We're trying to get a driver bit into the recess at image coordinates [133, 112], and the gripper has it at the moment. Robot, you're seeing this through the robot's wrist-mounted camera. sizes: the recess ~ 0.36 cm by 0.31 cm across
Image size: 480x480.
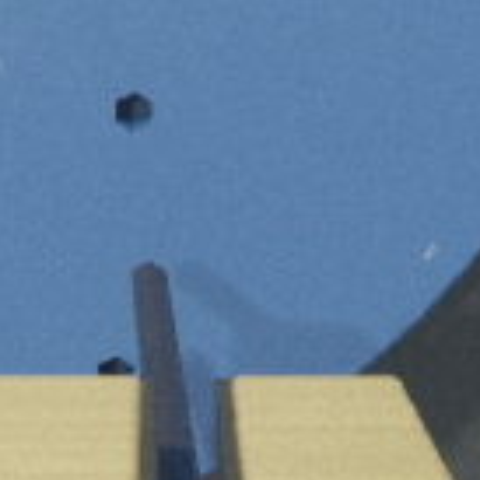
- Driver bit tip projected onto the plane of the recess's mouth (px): x=149, y=237
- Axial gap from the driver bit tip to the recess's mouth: 9.0 mm
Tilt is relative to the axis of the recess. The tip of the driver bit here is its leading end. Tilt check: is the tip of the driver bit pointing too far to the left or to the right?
left
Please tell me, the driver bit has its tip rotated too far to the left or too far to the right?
Too far to the left.
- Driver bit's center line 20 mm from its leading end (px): x=164, y=395
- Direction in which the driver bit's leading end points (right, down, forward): [-0.05, -0.27, 0.96]
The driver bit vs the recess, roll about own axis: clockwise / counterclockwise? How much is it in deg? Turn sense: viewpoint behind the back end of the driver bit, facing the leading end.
4° counterclockwise
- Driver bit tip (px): x=148, y=278
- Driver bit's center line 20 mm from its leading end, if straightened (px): x=147, y=395
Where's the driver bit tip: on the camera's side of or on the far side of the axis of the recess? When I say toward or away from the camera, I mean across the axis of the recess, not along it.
Far side
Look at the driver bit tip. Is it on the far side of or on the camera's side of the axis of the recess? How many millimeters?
11.1 mm to the far side
